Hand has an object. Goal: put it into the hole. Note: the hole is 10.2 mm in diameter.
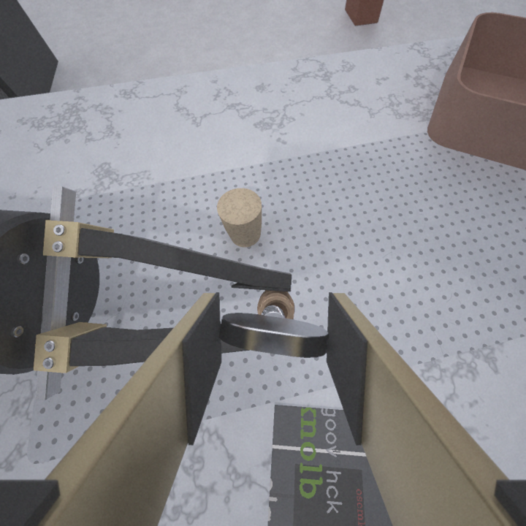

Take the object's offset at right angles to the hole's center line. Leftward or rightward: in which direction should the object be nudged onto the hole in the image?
Rightward

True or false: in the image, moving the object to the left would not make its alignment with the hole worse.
False
